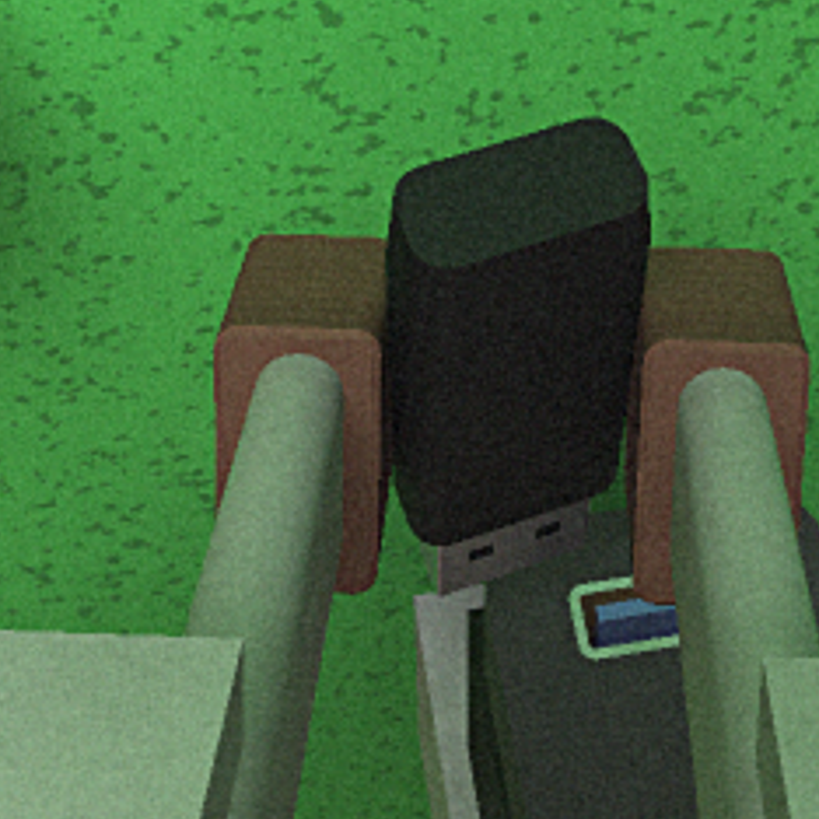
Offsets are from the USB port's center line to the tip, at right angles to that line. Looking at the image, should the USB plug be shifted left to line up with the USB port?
No
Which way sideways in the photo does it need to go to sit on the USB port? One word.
right
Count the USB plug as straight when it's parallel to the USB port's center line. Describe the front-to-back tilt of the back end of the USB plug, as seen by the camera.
Leaning toward the camera
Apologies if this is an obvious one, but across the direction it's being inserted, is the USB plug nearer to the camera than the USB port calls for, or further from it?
nearer
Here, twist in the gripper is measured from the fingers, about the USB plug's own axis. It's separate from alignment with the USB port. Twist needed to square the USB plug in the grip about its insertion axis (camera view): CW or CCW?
CW
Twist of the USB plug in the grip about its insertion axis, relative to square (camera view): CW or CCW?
CCW
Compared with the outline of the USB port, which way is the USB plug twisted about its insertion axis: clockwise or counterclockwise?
It's twisted counterclockwise.
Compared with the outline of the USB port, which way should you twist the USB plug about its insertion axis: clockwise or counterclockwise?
Twist it clockwise.
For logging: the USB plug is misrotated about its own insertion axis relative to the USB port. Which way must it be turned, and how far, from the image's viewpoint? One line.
clockwise 10 degrees
